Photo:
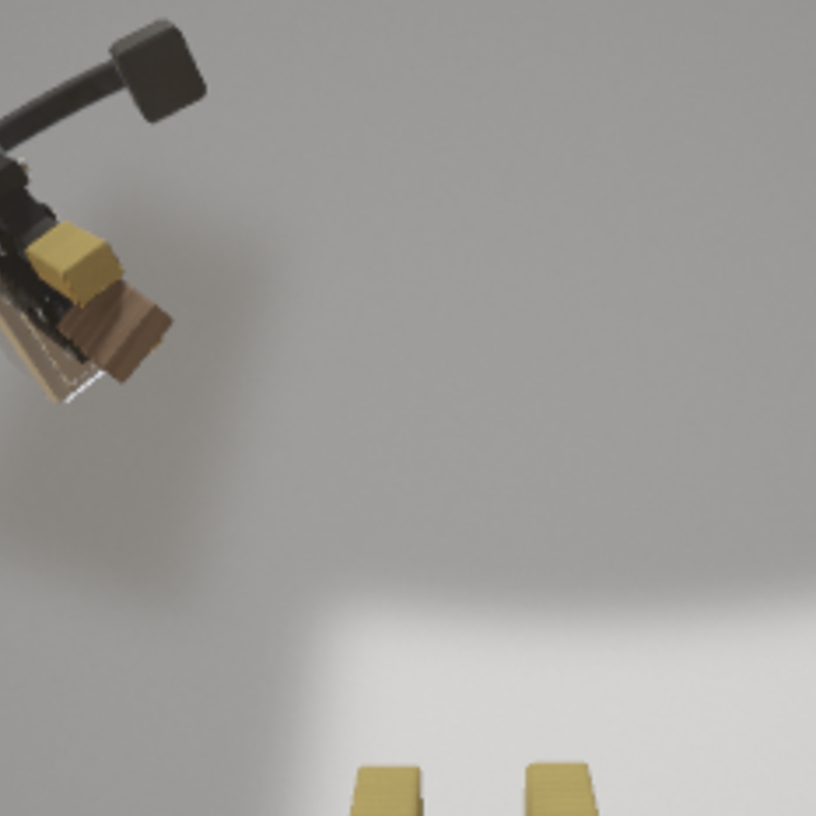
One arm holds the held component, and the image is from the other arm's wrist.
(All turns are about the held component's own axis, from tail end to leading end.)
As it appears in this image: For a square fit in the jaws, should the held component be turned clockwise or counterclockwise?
clockwise
